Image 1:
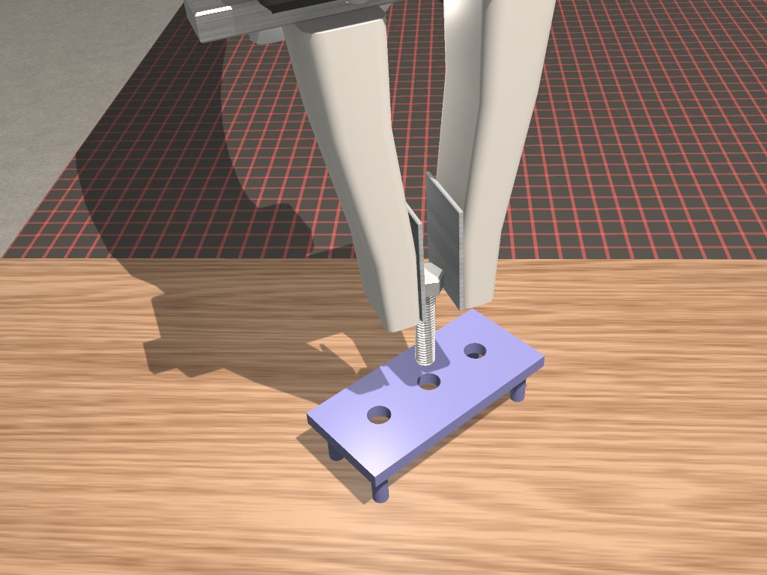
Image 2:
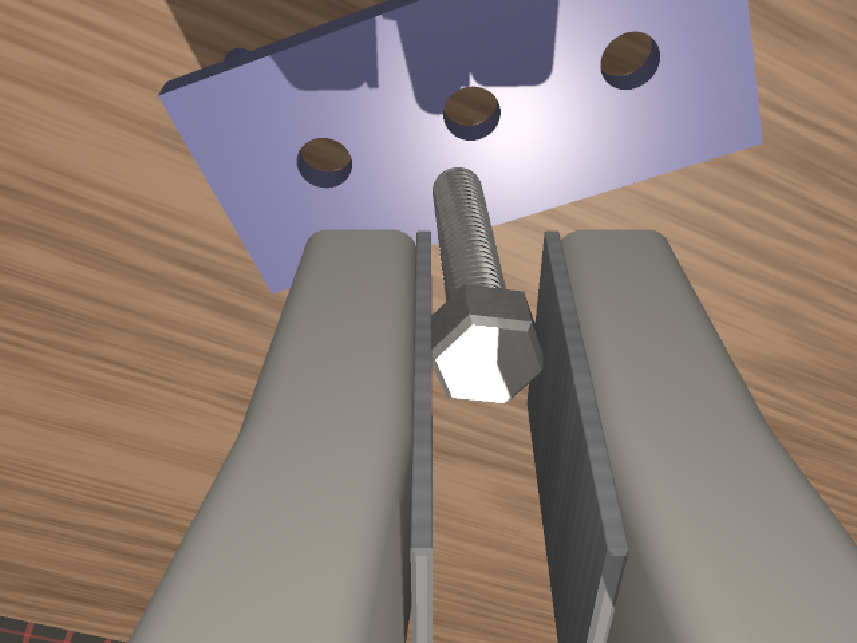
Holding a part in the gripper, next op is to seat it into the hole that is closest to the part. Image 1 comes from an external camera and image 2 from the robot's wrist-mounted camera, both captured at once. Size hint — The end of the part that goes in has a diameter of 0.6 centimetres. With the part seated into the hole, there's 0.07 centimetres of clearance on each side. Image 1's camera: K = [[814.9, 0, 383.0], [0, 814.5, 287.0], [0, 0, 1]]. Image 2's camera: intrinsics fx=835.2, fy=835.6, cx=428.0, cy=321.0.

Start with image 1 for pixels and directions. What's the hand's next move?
Move the part 1.1 mm right and 4.0 mm to the far side. Then push it straight in.
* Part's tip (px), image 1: (425, 359)
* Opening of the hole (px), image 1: (428, 381)
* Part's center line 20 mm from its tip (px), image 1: (425, 307)
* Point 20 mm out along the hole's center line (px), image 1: (428, 334)
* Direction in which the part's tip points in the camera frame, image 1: [0.03, 0.80, 0.60]
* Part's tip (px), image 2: (456, 189)
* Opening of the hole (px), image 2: (471, 114)
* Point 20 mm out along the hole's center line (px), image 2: (483, 191)
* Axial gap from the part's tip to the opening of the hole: 13.4 mm
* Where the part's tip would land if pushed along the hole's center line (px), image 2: (451, 138)
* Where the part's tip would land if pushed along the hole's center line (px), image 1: (425, 391)
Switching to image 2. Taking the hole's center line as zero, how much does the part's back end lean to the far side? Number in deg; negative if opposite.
-1.0
